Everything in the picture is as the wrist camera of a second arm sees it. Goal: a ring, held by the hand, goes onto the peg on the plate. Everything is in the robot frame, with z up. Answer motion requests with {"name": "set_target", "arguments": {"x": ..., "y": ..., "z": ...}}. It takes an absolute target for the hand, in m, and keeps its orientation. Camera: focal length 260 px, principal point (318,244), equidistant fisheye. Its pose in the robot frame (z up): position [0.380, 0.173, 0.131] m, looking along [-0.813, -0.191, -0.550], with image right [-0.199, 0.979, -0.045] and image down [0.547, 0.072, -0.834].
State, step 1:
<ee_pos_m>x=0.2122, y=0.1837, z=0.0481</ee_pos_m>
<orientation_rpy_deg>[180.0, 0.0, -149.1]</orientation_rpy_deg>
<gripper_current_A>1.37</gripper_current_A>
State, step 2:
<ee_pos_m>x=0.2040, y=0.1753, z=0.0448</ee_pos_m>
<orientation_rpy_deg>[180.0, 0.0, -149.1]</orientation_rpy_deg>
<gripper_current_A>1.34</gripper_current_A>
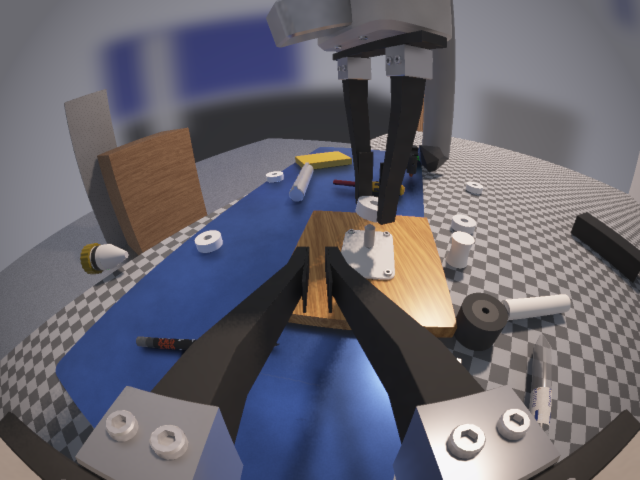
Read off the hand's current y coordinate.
0.1753
